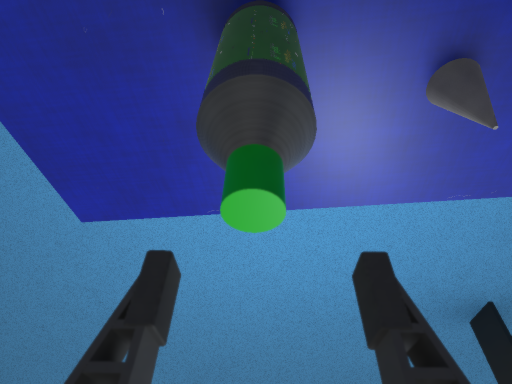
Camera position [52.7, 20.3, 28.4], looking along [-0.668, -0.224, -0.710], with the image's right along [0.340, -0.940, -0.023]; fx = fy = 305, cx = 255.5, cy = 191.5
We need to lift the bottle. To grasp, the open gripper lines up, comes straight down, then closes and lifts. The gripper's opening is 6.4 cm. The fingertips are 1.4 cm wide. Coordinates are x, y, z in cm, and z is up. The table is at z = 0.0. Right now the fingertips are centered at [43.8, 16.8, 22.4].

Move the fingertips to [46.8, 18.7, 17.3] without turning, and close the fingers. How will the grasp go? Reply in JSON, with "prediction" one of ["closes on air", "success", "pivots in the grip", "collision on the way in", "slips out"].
{"prediction": "closes on air"}

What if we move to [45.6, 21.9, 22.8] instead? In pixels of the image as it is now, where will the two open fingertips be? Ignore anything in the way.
[3, 205] and [232, 205]

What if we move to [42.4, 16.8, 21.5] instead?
[176, 262] and [331, 263]

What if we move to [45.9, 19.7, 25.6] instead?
[33, 314] and [321, 318]

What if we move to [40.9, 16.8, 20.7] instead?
[174, 263] and [312, 264]

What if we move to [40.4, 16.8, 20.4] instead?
[173, 264] and [306, 265]

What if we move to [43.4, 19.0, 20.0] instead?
[134, 206] and [290, 206]

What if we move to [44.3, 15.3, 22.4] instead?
[220, 264] and [398, 266]

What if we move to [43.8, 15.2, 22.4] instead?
[220, 271] and [393, 273]
